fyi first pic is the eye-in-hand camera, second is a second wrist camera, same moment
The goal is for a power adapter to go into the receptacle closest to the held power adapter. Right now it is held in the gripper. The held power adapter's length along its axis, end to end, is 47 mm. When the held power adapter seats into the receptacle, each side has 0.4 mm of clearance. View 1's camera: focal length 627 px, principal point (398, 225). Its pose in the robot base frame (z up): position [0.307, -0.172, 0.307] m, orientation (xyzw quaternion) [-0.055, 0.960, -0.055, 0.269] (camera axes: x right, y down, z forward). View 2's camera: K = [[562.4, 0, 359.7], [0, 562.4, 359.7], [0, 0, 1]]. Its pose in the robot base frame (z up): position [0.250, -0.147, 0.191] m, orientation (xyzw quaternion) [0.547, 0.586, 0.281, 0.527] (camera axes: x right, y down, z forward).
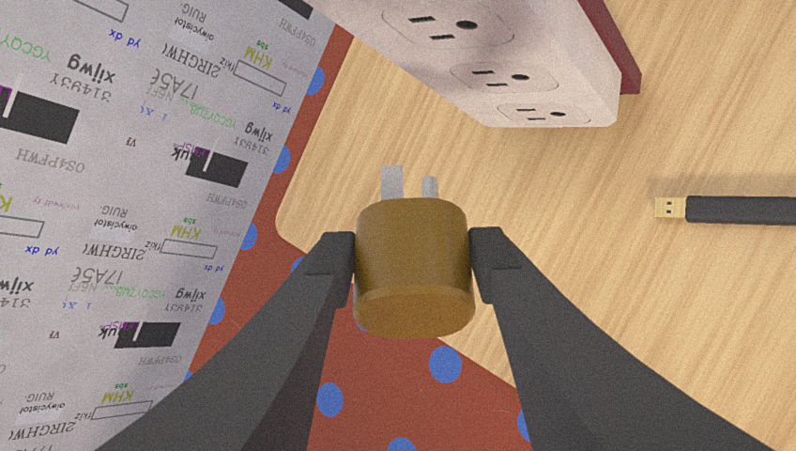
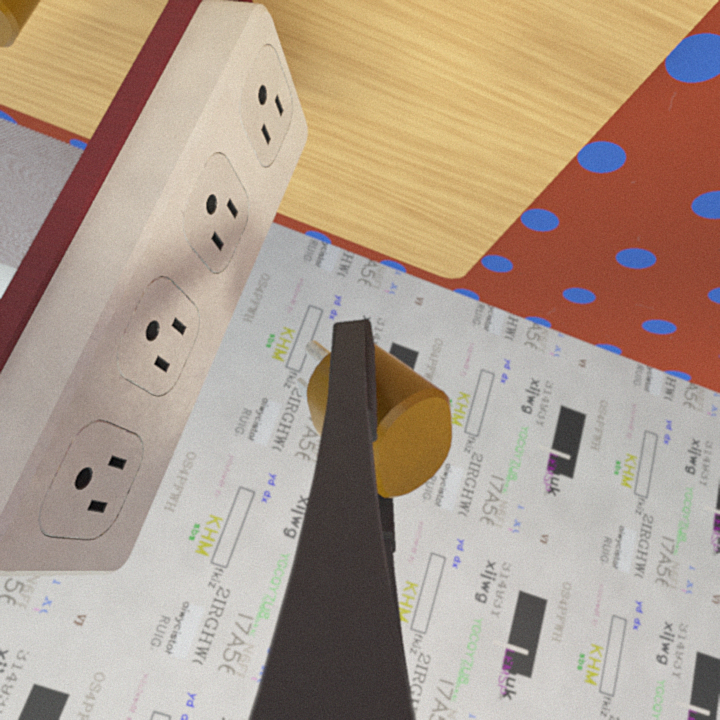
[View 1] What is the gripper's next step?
Tilt the power adapter's back end 7.5 degrees to the left and 33.9 degrees away from the viewer, pivoting on its tip. Roll it 26.8 degrees anticlockwise, as seen from its back end. Shift the power adapter 5.0 mm to the right and 12.0 mm toward the viewer. Then guide it straight in.

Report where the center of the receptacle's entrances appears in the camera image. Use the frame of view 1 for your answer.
(448, 27)

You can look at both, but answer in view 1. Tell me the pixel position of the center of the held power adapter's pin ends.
(410, 180)

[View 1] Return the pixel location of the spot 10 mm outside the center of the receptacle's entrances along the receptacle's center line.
(443, 61)

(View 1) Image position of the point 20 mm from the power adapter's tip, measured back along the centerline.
(411, 233)

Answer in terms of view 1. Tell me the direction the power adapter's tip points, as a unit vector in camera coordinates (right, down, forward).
[-0.01, -0.79, 0.62]

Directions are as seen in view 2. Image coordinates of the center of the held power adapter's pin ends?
(314, 362)

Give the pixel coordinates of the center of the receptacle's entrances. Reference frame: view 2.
(162, 338)

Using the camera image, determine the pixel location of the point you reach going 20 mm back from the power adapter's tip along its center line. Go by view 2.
(353, 395)

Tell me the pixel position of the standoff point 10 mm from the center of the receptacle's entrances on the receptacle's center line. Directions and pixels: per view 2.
(191, 346)

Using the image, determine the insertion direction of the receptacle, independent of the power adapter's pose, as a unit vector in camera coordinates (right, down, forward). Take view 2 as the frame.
[-0.94, -0.24, 0.25]

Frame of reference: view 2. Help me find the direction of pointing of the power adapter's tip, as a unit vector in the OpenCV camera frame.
[-0.58, -0.44, 0.68]

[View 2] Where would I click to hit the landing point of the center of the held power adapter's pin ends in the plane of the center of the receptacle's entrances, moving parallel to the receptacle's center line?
(188, 329)

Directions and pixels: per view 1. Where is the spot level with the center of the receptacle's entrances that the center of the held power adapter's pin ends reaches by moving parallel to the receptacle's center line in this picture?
(429, 40)

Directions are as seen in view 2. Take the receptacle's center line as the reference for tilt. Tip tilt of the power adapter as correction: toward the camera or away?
As correction, the tip should be tilted 30.4° toward the camera.

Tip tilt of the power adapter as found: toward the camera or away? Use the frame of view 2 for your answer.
As found, the tip is tilted 30.4° away from the camera.

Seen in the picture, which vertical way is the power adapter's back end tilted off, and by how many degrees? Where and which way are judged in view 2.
Down, 17.3°
